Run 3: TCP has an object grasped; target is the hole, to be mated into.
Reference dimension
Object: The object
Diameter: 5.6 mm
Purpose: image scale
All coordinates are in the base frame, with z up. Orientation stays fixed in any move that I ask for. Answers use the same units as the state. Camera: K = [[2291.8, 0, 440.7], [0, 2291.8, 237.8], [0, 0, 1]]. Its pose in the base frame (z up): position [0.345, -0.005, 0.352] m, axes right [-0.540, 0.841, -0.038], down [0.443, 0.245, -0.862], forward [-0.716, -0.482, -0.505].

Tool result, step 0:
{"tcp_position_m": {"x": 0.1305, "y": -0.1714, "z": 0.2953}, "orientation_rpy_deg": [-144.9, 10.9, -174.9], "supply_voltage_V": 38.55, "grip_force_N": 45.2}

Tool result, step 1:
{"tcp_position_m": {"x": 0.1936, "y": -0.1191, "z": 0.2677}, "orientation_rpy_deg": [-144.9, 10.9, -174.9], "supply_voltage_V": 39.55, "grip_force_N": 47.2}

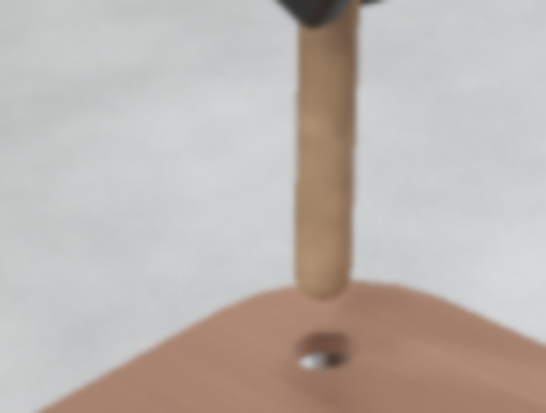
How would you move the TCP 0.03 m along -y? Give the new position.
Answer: {"x": 0.1936, "y": -0.1491, "z": 0.2677}

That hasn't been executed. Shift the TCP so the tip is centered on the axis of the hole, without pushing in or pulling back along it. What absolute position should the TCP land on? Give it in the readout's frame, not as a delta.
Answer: {"x": 0.1955, "y": -0.1177, "z": 0.2677}

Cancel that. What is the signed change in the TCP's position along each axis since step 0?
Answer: {"x": 0.0631, "y": 0.0523, "z": -0.0276}
